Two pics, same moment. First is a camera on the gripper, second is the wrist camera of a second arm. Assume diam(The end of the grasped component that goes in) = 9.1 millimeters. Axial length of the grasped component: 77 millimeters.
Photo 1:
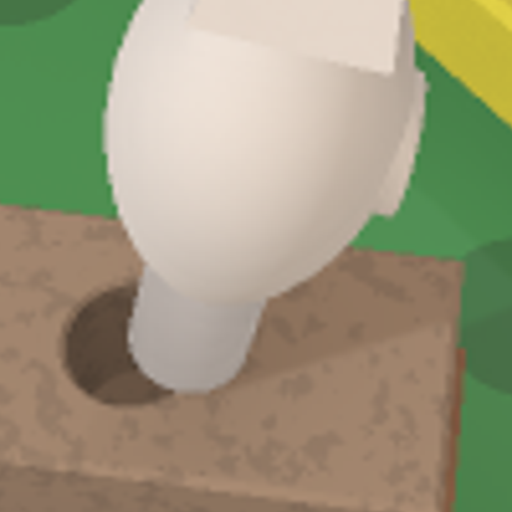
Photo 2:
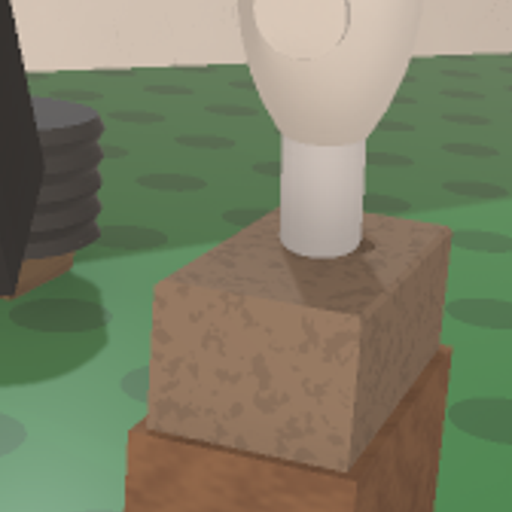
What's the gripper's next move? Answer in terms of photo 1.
Tilt the grasped component's top 11 deg to the left and 2 deg further from the camera, pivoting on its tip. Shift the grasped component 4 mm to the left and 1 mm further from the camera. Then guide it straight in.
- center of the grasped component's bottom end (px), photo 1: [188, 340]
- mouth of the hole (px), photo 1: [133, 340]
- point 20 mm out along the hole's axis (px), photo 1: [116, 183]
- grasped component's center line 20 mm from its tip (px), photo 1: [234, 188]
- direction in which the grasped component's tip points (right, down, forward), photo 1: [-0.23, 0.69, 0.68]
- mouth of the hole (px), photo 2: [331, 239]
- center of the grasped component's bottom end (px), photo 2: [320, 240]
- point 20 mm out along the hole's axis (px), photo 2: [346, 66]
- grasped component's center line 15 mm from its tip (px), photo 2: [325, 114]
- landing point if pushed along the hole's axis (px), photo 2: [319, 248]
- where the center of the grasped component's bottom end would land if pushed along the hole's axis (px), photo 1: [188, 346]
